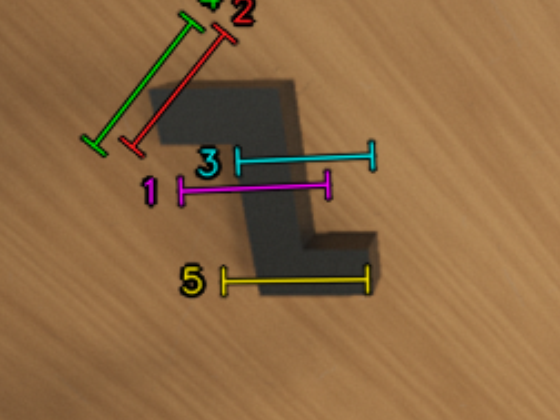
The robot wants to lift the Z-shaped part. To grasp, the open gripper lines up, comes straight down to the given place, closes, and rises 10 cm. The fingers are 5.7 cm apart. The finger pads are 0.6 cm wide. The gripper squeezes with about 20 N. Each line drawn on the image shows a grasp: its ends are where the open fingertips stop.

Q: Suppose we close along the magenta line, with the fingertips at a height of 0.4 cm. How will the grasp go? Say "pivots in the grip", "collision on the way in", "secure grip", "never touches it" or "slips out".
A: secure grip
